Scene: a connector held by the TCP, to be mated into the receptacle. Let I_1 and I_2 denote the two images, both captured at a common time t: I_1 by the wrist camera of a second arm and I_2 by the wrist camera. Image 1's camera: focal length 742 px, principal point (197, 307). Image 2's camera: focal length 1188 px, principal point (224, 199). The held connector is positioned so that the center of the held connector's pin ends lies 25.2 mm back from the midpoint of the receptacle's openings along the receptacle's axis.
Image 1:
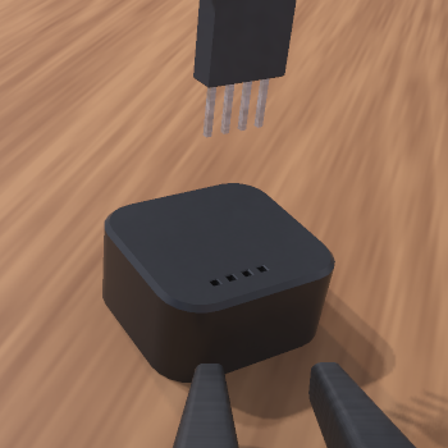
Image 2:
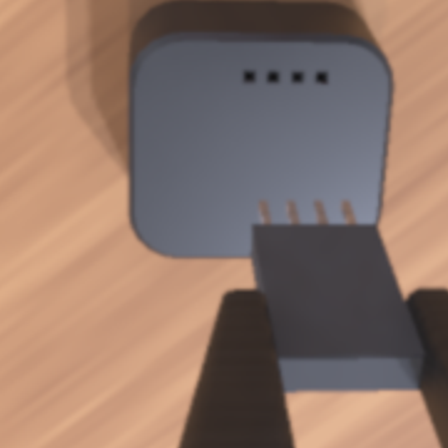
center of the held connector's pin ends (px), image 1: (233, 130)
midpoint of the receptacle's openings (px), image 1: (239, 275)
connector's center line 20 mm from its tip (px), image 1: (247, 9)
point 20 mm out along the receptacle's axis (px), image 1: (255, 180)
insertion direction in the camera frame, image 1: [-0.10, 0.76, 0.64]
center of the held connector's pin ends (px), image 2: (303, 203)
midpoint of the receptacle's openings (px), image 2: (285, 77)
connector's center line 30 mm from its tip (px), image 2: (338, 336)
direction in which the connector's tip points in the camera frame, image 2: [-0.06, -0.46, 0.89]
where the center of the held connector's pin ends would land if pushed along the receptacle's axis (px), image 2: (282, 131)
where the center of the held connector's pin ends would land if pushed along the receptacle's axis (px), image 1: (215, 250)

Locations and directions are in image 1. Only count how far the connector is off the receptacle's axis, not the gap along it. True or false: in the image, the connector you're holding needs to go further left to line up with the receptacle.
False

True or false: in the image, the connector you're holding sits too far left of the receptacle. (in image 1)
True

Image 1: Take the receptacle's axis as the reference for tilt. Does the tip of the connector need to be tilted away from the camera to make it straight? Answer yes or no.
yes

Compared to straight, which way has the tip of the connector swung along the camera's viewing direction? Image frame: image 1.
Toward the camera

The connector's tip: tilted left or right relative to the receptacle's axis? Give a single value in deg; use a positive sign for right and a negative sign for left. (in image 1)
2

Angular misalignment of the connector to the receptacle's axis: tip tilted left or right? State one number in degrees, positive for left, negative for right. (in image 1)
-2

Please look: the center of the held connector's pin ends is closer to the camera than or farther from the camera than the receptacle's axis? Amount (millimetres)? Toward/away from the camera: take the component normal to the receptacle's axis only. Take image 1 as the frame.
farther, 6.5 mm

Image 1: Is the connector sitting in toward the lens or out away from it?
out

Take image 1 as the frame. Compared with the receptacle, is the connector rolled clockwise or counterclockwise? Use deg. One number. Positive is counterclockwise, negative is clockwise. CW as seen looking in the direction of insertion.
0

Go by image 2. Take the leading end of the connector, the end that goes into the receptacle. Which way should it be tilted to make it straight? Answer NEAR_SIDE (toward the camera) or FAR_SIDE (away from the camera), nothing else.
FAR_SIDE
